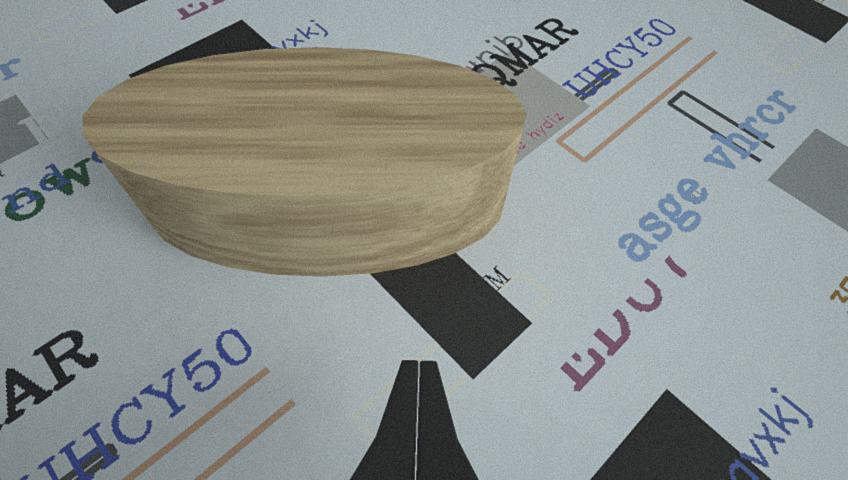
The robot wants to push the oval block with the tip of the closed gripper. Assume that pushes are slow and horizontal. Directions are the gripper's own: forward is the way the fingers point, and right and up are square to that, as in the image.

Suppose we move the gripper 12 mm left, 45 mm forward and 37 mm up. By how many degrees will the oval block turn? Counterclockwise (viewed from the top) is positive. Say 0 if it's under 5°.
16

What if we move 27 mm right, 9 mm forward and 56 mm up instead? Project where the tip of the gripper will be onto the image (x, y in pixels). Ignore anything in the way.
(574, 97)

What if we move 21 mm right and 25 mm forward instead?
(504, 325)
